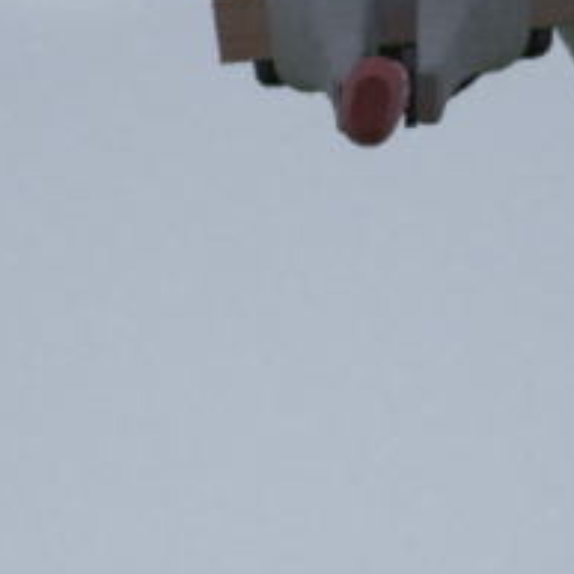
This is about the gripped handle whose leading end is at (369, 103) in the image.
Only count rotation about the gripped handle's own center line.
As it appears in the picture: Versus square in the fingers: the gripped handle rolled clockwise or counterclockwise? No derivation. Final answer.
clockwise
